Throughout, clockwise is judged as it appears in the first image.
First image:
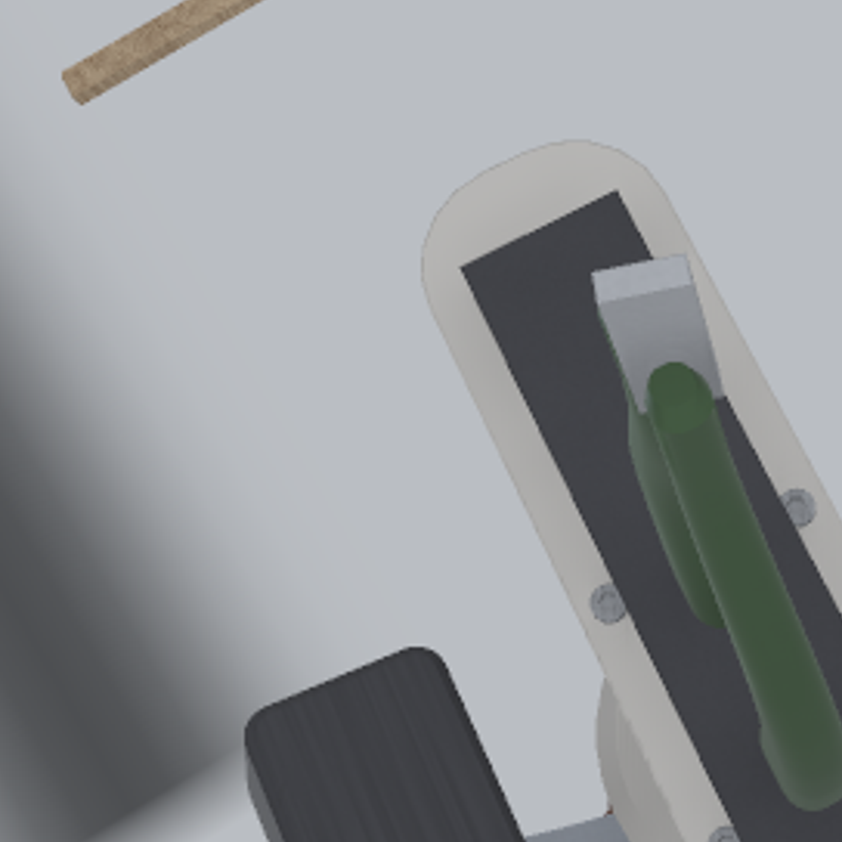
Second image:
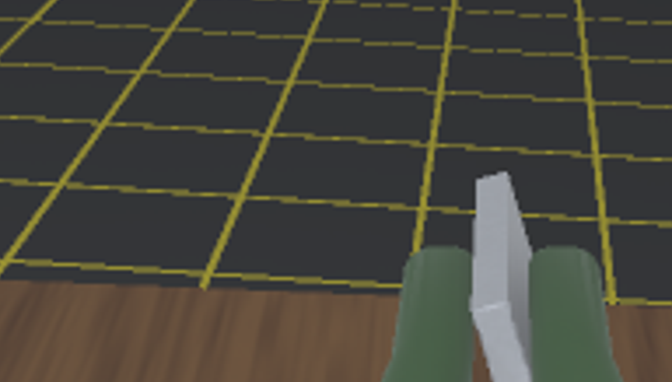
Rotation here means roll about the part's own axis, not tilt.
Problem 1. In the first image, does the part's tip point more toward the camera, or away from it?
Toward
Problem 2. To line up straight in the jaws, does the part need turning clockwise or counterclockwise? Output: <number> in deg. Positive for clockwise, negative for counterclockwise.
-16
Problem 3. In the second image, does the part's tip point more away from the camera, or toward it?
Away
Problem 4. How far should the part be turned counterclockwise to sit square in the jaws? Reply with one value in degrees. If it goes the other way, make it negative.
16
